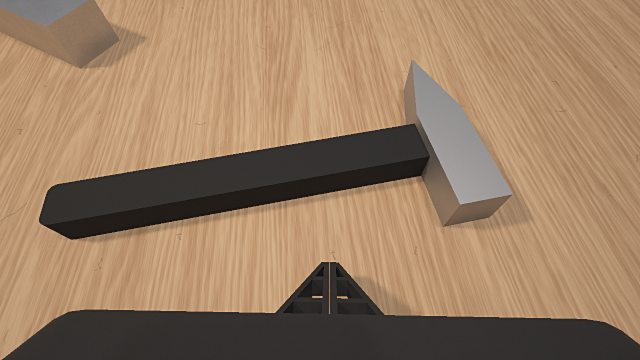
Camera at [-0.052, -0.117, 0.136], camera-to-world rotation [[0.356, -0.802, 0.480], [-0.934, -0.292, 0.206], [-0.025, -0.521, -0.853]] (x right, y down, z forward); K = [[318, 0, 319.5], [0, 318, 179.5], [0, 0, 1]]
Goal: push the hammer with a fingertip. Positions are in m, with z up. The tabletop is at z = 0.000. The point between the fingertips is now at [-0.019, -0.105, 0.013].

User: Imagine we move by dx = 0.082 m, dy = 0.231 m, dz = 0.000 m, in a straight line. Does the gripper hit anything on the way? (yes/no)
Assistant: yes

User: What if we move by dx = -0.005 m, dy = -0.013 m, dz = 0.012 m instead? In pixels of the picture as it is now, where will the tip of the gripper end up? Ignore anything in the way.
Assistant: [361, 285]

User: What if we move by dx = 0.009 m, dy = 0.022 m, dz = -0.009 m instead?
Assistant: [289, 238]
